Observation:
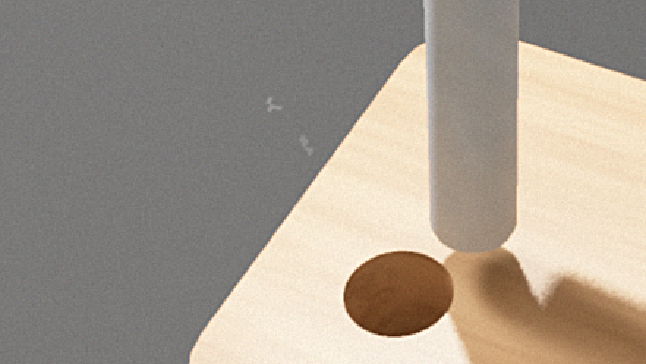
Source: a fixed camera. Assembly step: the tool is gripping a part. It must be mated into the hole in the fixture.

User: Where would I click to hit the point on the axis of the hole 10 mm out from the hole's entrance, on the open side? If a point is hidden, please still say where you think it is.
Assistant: (389, 235)

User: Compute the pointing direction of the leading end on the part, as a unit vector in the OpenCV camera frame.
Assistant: [0.01, 0.76, 0.65]

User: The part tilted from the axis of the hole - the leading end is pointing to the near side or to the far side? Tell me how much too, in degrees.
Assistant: Near side, 10.4 deg

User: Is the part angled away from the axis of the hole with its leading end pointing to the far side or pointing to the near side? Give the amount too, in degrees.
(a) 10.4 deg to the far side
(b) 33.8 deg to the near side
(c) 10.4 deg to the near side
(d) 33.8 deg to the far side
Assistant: c

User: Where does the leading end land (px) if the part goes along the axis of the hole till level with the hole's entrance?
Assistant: (476, 257)

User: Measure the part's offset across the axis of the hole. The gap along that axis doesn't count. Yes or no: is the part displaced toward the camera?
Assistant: No

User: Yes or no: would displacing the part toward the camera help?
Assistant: Yes

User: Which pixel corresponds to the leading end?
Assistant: (473, 228)

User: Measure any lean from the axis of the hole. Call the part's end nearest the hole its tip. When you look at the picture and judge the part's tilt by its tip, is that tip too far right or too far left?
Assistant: The tip is too far left.

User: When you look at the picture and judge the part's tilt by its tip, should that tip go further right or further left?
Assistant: The tip should go further right.

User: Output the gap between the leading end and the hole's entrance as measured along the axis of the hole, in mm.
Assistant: 5.0 mm

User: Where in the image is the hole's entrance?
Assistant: (398, 293)

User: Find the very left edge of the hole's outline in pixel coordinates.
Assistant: (342, 300)

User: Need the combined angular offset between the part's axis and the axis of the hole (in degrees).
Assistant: 11.4 deg
